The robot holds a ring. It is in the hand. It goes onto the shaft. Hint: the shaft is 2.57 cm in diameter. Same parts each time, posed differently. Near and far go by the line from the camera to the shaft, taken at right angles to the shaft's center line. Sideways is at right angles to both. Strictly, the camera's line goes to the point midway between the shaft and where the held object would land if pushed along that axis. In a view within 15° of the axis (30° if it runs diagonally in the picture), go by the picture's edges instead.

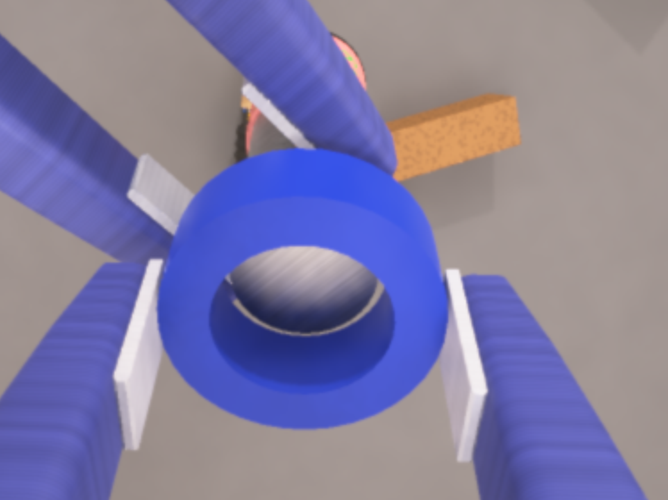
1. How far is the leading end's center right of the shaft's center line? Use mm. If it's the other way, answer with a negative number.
-0.1

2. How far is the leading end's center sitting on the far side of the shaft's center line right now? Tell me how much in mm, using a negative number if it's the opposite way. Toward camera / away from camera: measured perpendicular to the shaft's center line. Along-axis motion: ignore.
-1.4

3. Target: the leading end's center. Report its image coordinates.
(303, 269)

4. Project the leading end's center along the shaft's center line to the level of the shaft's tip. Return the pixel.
(303, 268)

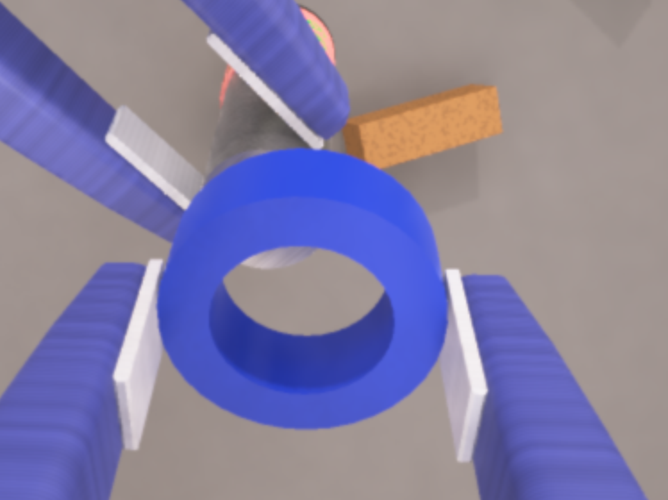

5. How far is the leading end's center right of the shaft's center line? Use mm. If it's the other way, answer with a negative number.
+7.7

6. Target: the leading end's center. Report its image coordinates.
(304, 268)

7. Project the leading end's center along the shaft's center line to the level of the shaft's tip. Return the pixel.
(306, 214)

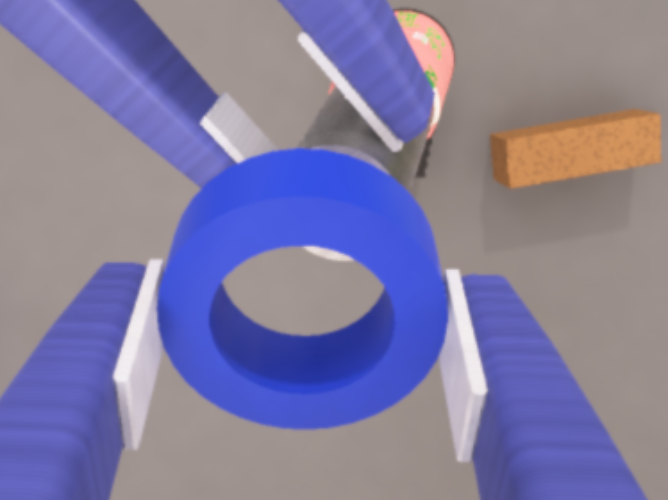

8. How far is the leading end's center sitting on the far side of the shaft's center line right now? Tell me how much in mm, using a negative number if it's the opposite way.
-1.9

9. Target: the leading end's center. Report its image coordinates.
(303, 269)

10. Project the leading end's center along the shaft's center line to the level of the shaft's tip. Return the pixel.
(337, 196)

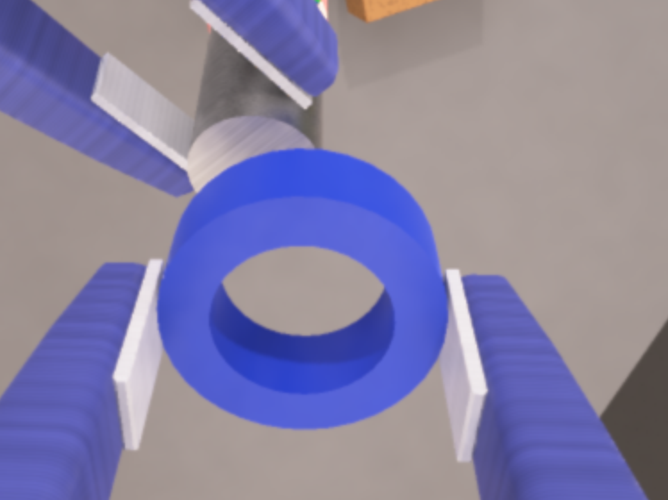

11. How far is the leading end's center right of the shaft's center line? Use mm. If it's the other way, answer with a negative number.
+9.8

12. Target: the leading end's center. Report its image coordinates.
(303, 269)

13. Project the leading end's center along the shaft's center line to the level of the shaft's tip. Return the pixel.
(305, 173)

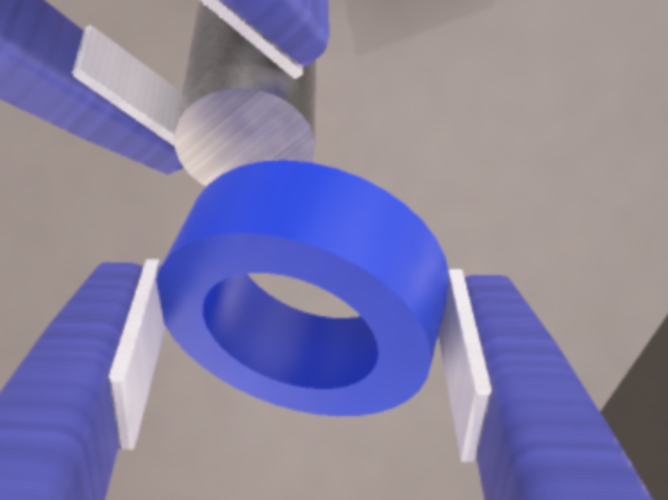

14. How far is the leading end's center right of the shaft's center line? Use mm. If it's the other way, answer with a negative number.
+13.6

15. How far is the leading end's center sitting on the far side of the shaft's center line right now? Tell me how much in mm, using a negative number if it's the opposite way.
+3.9

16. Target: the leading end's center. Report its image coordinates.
(316, 262)

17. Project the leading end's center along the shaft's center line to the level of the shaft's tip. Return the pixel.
(317, 166)

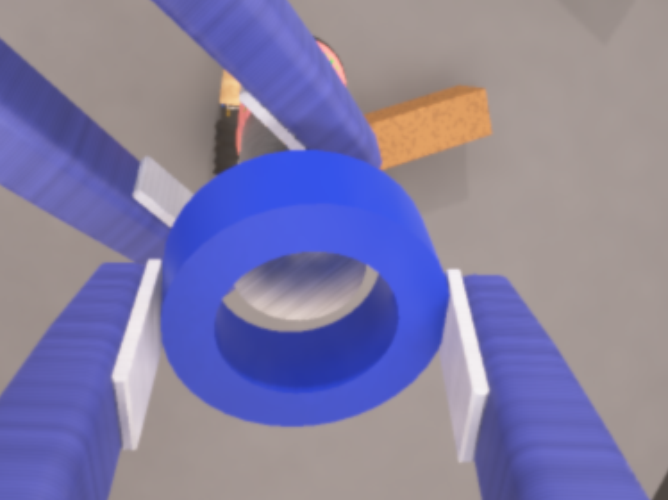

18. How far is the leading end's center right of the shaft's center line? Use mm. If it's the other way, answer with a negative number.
-0.2

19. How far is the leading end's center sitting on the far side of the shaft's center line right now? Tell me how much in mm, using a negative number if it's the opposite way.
-7.5

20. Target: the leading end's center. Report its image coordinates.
(296, 267)

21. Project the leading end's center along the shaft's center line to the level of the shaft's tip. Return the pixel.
(296, 231)

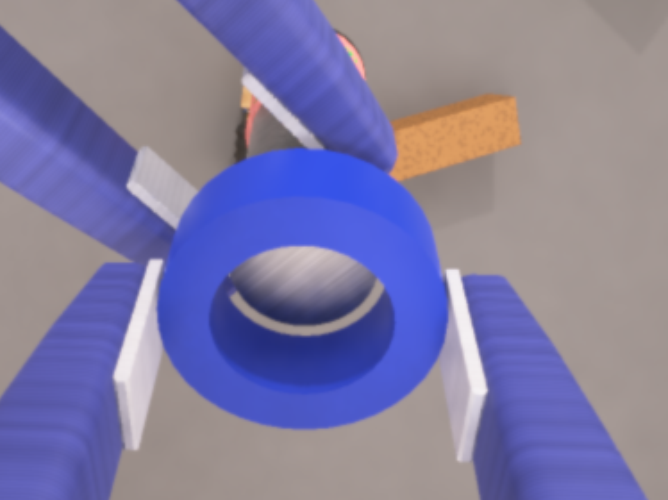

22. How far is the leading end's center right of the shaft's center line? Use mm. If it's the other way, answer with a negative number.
0.0

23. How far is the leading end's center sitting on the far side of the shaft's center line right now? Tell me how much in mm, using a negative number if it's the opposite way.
0.0

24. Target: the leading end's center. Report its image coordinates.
(303, 269)

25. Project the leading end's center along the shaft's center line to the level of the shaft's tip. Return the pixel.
(303, 266)

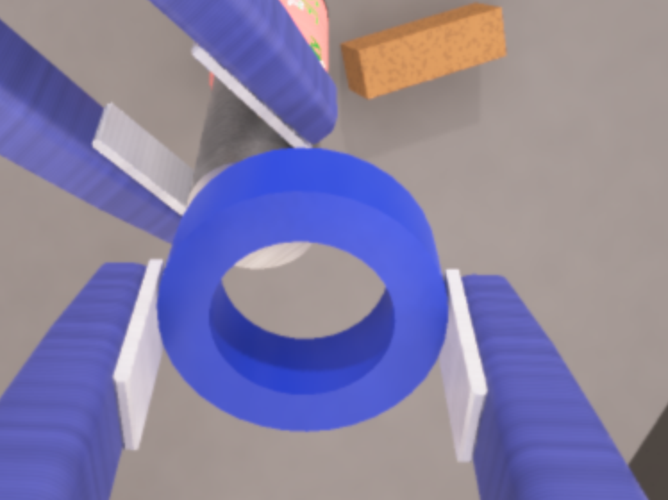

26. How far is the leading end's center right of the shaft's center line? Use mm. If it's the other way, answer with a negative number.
+9.7

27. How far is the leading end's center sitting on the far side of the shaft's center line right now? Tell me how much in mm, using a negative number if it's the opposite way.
-4.0

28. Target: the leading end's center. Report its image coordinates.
(304, 270)

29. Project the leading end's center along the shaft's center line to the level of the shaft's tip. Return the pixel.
(306, 204)
